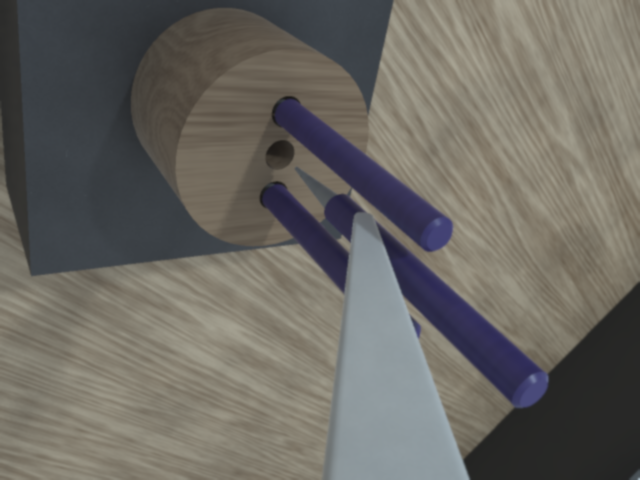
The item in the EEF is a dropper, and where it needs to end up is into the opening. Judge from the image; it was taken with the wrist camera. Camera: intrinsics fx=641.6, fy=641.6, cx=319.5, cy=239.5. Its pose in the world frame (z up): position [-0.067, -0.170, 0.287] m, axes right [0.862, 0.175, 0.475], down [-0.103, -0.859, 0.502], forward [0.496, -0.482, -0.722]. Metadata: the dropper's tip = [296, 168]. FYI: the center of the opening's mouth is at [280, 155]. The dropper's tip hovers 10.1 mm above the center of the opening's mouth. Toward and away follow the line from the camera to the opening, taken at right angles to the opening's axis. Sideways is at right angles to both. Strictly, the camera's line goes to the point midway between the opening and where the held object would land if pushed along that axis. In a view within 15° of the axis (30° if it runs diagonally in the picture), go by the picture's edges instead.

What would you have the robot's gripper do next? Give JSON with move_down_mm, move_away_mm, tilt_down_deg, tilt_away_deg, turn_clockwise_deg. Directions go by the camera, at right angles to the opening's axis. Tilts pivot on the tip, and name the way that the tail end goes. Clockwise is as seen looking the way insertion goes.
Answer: {"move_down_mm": 0.4, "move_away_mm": -0.3, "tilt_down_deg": 0, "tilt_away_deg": 0, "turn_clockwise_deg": 0}

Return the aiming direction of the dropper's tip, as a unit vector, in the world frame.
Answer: [0.00, 0.00, -1.00]

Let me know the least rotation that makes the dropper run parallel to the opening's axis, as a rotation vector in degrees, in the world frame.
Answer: [0, 0, 0]

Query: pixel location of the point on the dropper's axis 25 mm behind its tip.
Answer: [337, 207]

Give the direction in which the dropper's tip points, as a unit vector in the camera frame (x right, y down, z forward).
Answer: [-0.48, -0.51, 0.72]

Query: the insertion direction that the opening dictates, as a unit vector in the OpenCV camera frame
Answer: [-0.48, -0.50, 0.72]

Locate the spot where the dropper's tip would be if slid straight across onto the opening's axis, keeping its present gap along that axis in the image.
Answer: [294, 168]

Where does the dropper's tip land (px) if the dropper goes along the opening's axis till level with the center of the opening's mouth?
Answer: [281, 154]
